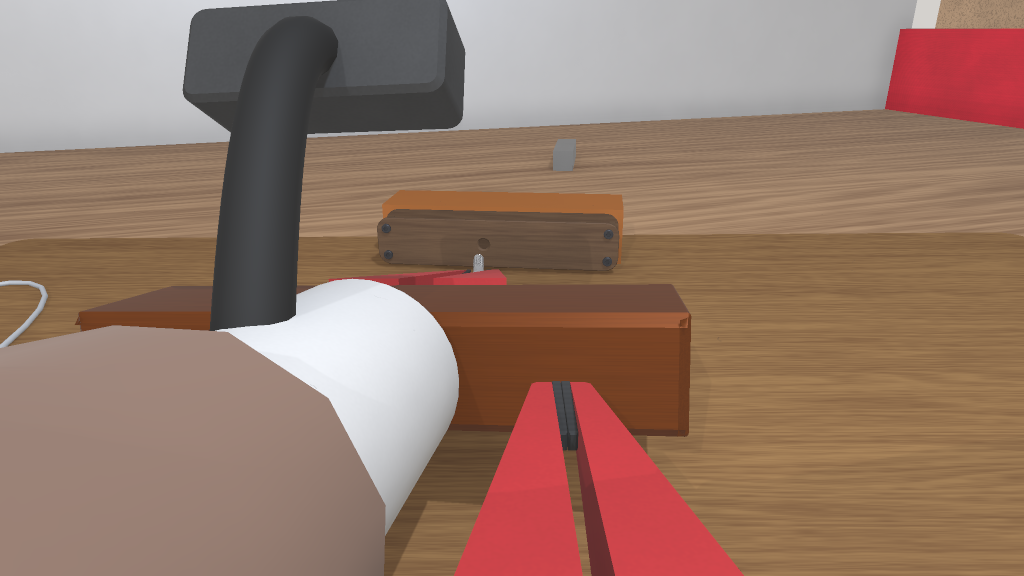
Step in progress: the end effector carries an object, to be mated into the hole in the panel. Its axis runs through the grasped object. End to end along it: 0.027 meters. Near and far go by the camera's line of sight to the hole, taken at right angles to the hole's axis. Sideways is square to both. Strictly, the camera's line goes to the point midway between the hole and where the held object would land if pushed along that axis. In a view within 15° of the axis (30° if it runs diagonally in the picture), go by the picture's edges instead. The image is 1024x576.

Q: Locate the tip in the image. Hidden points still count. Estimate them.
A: (478, 258)
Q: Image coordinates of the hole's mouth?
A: (483, 244)
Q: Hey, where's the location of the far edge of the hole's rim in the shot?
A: (481, 248)
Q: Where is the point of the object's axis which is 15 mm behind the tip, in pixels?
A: (478, 270)
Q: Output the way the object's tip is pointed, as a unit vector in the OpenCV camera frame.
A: [-0.04, -0.43, 0.90]
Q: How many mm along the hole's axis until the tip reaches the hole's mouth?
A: 15 mm
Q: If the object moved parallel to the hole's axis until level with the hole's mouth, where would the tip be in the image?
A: (483, 249)
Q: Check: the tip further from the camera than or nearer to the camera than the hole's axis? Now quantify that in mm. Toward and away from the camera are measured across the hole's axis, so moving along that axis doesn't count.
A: Further, 2 mm
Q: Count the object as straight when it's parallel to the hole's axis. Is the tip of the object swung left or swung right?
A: It's swung left.
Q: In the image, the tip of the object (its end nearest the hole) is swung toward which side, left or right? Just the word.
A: left
